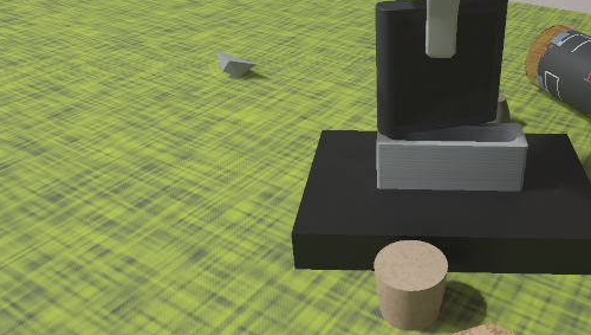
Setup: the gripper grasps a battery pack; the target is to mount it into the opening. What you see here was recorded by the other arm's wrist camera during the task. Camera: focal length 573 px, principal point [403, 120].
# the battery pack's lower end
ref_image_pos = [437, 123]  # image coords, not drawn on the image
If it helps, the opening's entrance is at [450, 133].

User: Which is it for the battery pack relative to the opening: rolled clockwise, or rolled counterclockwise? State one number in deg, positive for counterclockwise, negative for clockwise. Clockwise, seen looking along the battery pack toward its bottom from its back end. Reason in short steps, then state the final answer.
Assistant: Across its bottom, its midline runs from [379, 131] to [493, 115]
Matched to the opening, that would run from [377, 122] to [498, 124]
So it's rolled about 17° counterclockwise
Answer: 17

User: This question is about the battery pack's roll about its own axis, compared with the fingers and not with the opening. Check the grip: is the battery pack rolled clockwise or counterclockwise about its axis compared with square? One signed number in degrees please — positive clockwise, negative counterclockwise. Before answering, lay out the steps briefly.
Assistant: Across its bottom, its midline runs from [379, 131] to [493, 115]
Square in the fingers, that would run from [377, 122] to [498, 124]
So it's rolled about 17° counterclockwise
Answer: -17

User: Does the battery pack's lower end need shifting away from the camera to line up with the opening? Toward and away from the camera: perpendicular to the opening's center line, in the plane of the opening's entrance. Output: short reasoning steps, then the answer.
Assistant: Bottom at [437, 123], opening at [450, 133]
Gap along the axis ≈ 2.8 mm
Pushed straight in, it lands at [437, 128]
Its miss has a component of 4.8 px away from the camera
Scale that way ≈ 0.97 px/mm
Offset = 4.8 / 0.97 = 4.9 mm
Answer: No
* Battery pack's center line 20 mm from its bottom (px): [439, 86]
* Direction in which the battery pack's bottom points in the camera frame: [-0.01, 0.87, 0.49]
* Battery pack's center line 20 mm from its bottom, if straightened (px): [439, 86]
